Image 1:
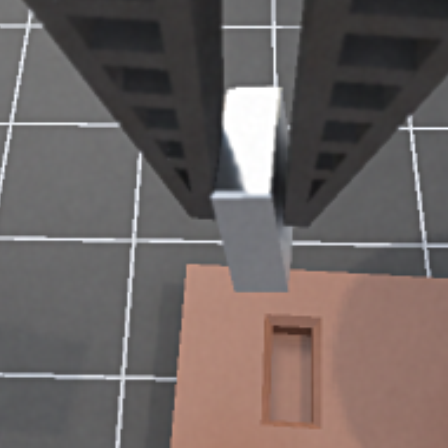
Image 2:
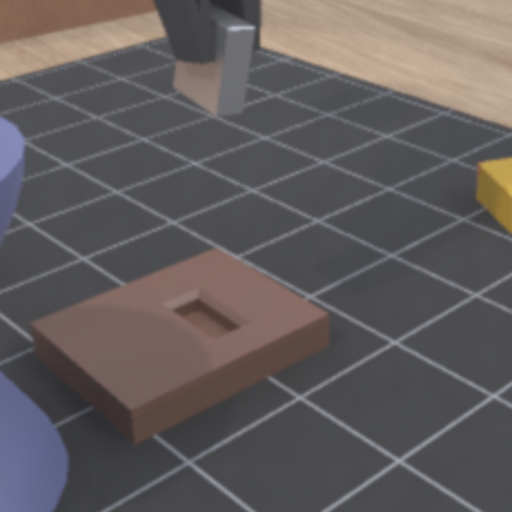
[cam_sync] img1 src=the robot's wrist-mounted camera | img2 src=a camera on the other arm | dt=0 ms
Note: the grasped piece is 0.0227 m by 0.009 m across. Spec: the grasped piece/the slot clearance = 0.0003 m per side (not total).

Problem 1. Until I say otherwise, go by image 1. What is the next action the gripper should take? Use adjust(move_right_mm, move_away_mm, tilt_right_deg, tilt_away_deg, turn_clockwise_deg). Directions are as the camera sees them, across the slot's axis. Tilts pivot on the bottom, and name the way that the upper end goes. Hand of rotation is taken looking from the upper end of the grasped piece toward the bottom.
adjust(8.1, 4.1, 10, -6, -2)
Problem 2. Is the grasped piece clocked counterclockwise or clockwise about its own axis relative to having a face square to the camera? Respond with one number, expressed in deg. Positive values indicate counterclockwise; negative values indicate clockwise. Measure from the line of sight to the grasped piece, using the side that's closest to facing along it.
-13
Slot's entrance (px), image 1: [292, 369]
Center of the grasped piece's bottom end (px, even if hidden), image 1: [266, 239]
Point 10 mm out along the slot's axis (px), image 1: [295, 351]
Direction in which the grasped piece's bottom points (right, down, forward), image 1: [0.17, 0.66, 0.73]
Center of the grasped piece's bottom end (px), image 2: [207, 101]
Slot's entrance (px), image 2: [205, 312]
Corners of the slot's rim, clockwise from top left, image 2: [171, 303], [197, 292], [241, 322], [215, 334]
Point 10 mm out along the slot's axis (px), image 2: [203, 283]
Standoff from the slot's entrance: 64.9 mm
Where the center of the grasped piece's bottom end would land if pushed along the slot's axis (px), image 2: [222, 298]
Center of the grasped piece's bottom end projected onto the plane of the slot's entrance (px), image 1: [255, 381]
